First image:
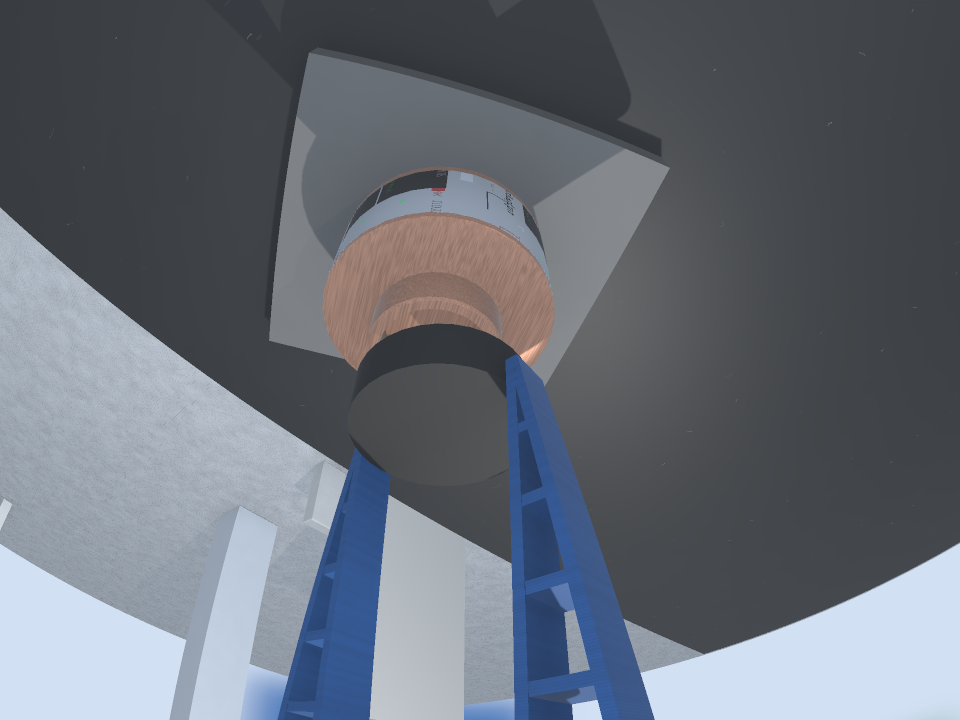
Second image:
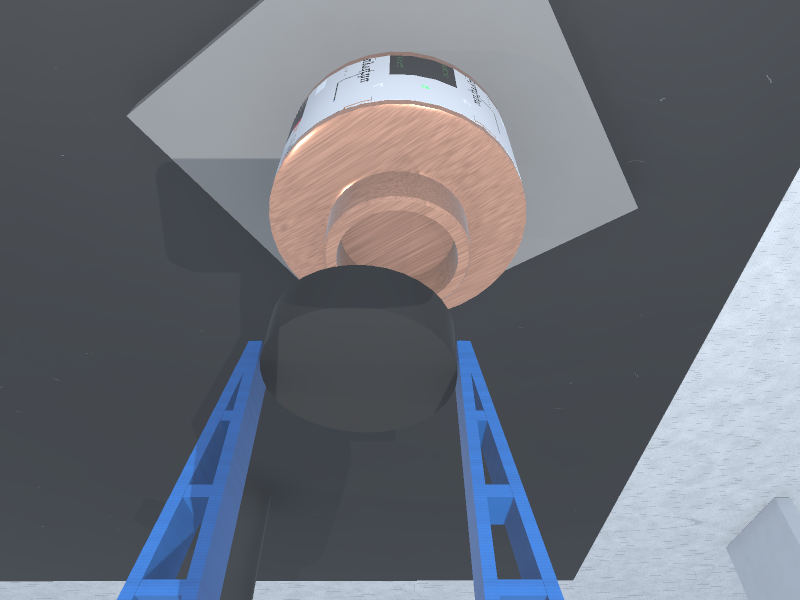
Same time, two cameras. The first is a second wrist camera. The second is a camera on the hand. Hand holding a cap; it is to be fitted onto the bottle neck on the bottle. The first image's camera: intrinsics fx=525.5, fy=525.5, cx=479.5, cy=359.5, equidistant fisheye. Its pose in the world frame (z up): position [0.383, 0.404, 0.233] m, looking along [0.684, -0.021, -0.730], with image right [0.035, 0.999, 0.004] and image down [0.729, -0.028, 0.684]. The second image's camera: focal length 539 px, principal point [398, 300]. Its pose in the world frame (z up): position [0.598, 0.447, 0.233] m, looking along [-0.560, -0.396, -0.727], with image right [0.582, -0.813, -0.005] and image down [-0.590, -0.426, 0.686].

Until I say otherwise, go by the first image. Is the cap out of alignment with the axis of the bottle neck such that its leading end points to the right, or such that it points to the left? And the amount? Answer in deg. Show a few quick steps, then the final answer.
Leading end at [443, 392]
10 mm back along its center line: [442, 417]
If it were straight, that would be at [441, 417]
The difference has a component of 0.5 px to the right
At about 3.48 px/mm, that's 0.5 / 3.48 = 0.1 mm
Its rear end leans asin(0.1 / 10) = 1° that way, so its leading end points to the left
Answer: Left, 1 deg
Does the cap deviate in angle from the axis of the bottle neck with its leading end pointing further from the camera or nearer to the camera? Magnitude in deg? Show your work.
Leading end at [443, 392]
10 mm back along its center line: [442, 417]
If it were straight, that would be at [441, 417]
The difference has a component of 0.3 px nearer to the camera
At about 2.26 px/mm, that's 0.3 / 2.26 = 0.1 mm
Its rear end leans asin(0.1 / 10) = 1° that way, so its leading end points further from the camera
Answer: Further, 1 deg
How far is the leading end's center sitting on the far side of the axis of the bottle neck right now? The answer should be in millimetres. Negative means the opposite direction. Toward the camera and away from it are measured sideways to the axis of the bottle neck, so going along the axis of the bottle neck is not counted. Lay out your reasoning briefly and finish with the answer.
The first image: leading end at [443, 392], bottle neck at [434, 353]
The second image: leading end at [363, 334], bottle neck at [397, 261]
Let g be the gap along the axis, d the offset away from the first image's camera, and s the offset to the right in the first image
s ≈ 3.8 mm
In the first image it looks 11.4 mm out along the axis: 0.68 g + 0.74 d - 0.01 s = 11.4
In the second image it looks 21.4 mm out along the axis: 0.63 g - 0.56 d - 0.53 s = 21.4
Solving: g = 28.0 mm, d = -10.3 mm
Answer: -10.3
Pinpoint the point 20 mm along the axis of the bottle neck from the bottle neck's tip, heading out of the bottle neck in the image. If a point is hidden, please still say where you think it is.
[430, 395]
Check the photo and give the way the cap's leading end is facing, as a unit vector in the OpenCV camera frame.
[-0.02, -0.67, 0.74]
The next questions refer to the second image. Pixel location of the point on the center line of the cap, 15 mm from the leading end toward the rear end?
[359, 374]
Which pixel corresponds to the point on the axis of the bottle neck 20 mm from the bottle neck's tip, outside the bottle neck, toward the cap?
[396, 304]
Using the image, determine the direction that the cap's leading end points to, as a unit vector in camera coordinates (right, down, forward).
[0.03, -0.69, 0.73]
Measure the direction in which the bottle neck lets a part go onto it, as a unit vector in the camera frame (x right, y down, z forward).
[0.00, -0.69, 0.73]
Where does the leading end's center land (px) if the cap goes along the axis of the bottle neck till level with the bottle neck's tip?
[367, 272]
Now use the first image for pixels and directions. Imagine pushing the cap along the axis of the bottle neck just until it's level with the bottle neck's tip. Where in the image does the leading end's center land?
[447, 332]
